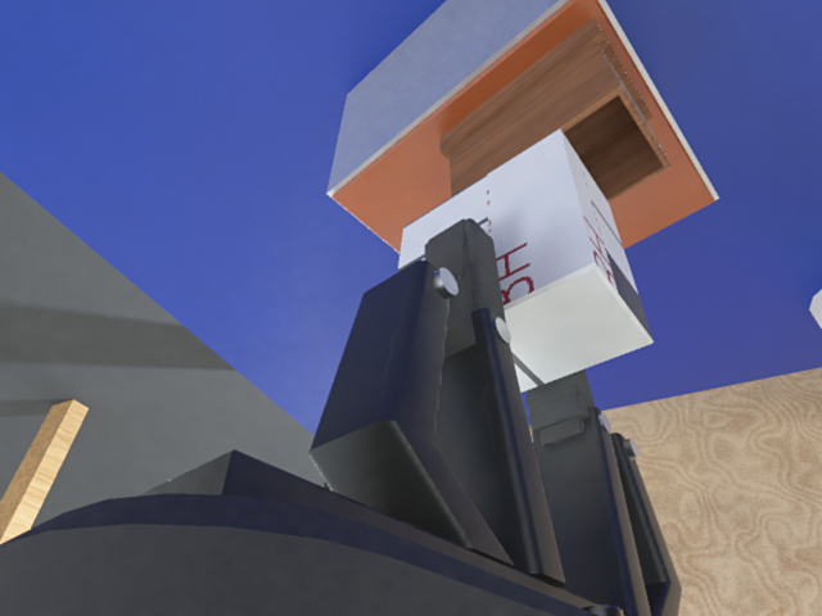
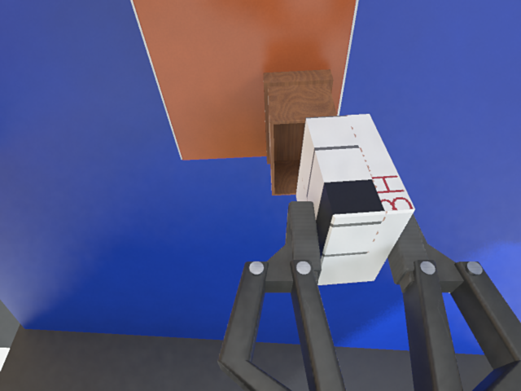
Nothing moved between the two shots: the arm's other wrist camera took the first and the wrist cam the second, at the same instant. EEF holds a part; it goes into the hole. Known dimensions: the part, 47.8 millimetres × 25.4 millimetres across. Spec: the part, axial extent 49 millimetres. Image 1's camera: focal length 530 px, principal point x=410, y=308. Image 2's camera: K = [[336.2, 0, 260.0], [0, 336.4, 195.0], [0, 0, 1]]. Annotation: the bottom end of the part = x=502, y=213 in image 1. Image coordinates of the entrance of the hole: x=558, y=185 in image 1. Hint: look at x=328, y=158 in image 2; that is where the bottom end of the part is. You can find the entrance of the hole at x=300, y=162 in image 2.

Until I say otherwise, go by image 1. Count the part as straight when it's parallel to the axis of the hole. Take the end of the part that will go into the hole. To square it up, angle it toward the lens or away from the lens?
Toward the lens
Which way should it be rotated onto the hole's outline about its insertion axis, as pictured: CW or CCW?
CCW
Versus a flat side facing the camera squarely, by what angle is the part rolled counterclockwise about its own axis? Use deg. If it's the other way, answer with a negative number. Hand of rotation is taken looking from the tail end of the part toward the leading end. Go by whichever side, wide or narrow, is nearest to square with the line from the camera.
29
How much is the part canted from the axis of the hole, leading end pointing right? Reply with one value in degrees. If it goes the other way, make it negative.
2
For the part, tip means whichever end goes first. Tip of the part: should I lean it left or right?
Left.
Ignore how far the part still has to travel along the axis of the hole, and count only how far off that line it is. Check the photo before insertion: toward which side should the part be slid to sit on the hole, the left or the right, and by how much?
The right, 16.1 mm
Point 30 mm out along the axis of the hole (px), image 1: x=578, y=258
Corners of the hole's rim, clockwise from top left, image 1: x=459, y=203, x=618, y=94, x=664, y=166, x=511, y=255
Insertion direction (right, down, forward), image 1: [0.02, -0.74, 0.67]
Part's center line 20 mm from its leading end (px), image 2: x=338, y=192
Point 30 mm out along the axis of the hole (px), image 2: x=307, y=210
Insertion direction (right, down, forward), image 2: [-0.02, -0.78, 0.63]
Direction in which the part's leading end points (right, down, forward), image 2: [-0.09, -0.76, 0.64]
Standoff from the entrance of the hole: 11.5 mm
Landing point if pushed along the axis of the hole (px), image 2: x=324, y=141
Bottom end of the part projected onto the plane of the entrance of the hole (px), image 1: x=498, y=188
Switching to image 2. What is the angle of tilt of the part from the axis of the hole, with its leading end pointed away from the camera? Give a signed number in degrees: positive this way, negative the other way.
0
